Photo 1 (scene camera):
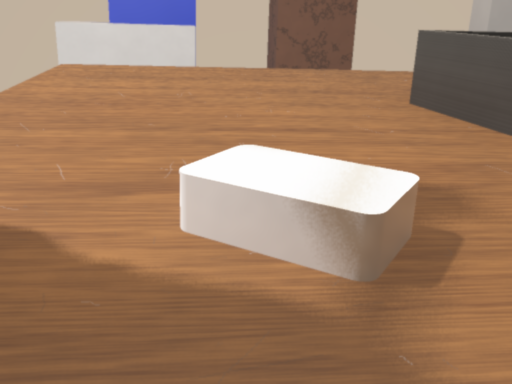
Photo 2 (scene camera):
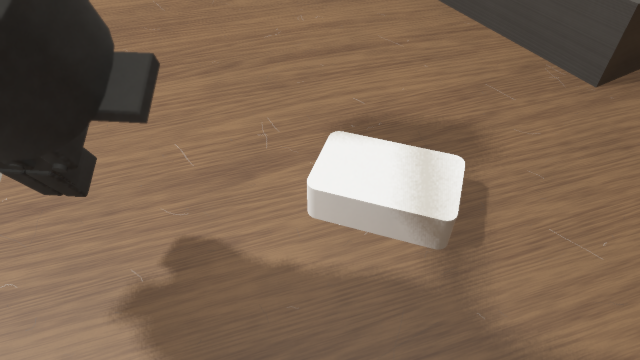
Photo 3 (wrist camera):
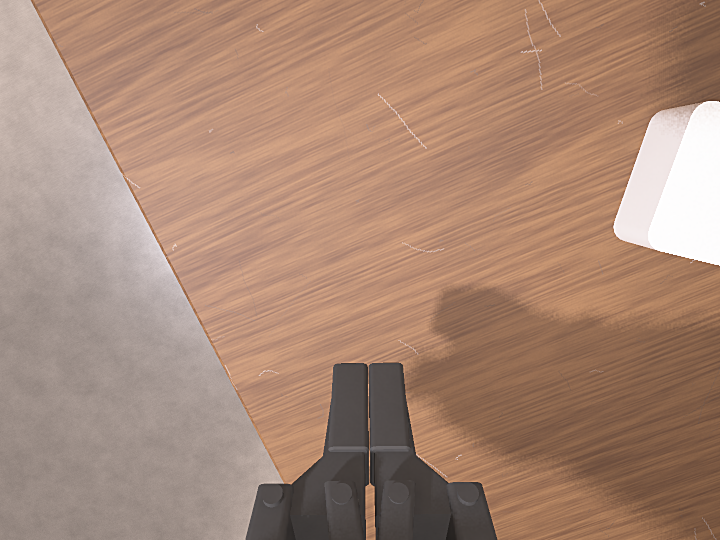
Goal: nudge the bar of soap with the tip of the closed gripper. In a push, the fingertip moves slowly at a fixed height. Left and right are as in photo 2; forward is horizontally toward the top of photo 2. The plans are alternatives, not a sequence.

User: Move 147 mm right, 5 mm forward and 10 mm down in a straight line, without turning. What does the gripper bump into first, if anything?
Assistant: Nothing

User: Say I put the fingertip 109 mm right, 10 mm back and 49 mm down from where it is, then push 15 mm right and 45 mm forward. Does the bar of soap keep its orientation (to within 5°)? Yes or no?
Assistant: No

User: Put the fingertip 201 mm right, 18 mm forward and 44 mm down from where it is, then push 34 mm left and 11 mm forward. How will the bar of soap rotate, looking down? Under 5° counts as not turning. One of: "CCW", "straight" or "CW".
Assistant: straight

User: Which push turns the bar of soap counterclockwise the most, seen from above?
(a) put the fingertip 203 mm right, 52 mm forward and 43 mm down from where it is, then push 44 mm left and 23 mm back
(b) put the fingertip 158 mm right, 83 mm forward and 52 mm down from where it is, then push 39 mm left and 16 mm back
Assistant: (b)

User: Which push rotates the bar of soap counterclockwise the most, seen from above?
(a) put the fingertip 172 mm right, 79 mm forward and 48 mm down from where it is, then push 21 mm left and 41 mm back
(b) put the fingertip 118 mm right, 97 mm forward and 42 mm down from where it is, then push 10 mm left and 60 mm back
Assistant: (b)

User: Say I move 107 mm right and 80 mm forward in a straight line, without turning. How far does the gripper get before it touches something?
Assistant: All the way

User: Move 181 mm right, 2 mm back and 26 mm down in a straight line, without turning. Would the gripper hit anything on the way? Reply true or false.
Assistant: false

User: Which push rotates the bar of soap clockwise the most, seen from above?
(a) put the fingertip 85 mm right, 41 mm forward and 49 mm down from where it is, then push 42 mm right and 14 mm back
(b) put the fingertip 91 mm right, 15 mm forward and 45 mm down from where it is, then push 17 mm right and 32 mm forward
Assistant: (b)

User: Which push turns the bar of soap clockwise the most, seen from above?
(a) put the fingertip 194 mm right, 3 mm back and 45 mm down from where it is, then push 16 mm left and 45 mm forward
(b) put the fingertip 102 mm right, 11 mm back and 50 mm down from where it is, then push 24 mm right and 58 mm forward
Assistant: (b)
